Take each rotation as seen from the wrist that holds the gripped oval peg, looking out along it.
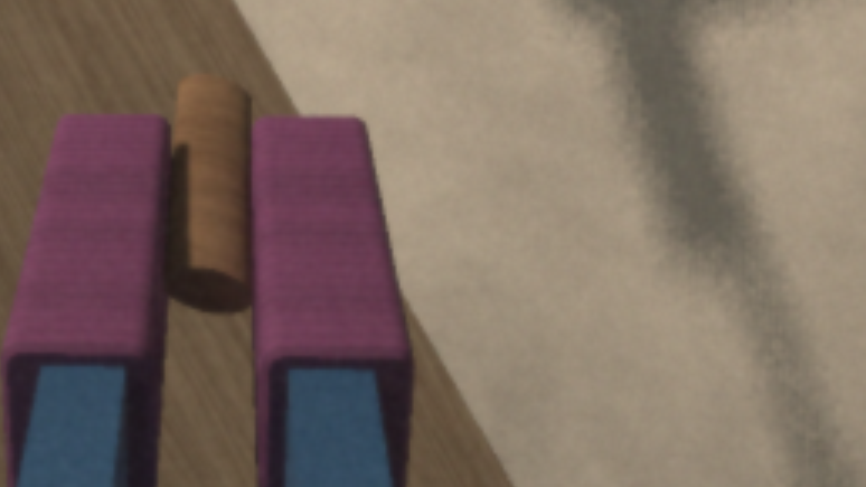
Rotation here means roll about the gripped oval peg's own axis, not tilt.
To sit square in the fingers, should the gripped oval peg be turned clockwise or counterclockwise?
Counterclockwise
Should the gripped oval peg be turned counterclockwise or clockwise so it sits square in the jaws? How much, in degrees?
Counterclockwise, 17°
